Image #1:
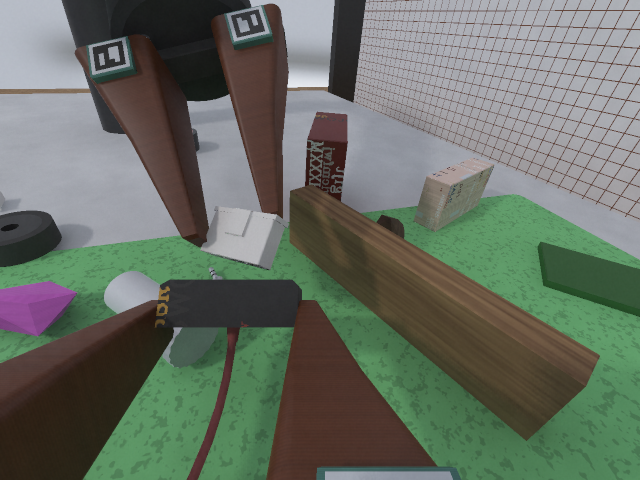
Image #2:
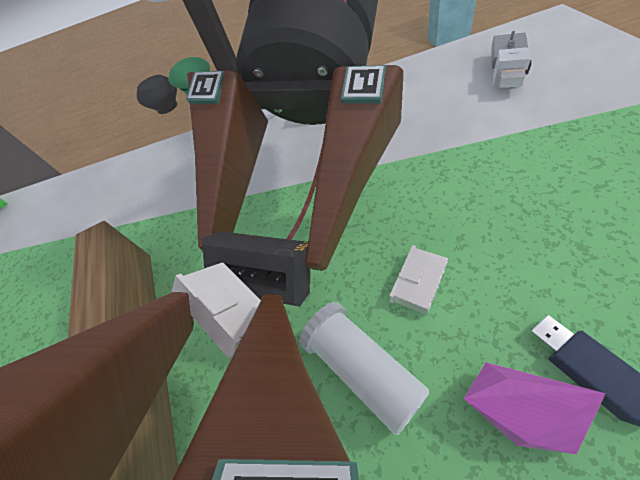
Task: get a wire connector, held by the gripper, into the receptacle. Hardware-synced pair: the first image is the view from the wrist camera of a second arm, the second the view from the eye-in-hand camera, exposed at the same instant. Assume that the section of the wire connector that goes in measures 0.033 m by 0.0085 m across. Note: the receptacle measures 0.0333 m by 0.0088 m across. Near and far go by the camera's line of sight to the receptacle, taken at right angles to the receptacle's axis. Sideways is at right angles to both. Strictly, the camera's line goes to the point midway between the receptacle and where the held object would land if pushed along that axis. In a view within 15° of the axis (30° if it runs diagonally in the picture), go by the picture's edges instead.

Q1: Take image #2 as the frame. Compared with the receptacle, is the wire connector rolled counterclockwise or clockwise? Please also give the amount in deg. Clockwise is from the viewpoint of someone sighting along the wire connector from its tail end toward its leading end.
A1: Clockwise, 27°

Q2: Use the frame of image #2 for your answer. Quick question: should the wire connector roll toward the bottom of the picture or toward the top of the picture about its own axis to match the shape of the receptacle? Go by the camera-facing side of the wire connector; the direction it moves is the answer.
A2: Up

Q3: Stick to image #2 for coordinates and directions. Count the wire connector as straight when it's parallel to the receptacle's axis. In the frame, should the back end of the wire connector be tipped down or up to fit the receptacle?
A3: down

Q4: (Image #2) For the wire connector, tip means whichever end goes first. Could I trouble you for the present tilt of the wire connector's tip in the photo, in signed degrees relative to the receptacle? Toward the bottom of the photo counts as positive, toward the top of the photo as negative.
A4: +12°

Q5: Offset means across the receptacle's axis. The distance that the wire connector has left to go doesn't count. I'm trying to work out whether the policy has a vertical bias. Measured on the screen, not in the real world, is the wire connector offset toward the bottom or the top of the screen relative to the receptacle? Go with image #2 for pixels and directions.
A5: Bottom

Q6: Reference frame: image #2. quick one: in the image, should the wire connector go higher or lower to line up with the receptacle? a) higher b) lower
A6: a

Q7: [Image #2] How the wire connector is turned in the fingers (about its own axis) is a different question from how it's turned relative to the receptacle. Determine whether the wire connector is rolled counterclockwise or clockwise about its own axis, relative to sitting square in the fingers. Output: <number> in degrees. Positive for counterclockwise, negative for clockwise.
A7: -27

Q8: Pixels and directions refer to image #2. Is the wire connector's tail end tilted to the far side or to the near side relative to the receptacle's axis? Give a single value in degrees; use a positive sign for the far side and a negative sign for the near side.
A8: 12
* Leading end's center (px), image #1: (233, 260)
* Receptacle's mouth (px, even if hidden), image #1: (236, 282)
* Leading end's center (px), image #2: (245, 294)
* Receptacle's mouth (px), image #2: (250, 276)
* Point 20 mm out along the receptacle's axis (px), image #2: (223, 296)
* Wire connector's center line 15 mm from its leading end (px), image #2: (214, 309)
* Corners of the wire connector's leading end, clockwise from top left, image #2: (222, 261), (276, 315), (268, 329), (217, 276)
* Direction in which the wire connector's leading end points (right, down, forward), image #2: [0.55, -0.21, 0.81]
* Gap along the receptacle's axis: 9.5 mm
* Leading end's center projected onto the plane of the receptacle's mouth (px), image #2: (256, 285)
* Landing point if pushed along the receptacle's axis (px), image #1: (232, 283)

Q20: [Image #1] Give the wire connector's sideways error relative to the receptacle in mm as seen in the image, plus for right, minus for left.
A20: -1.6 mm

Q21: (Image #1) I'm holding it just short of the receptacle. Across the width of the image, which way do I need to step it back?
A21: To the right.
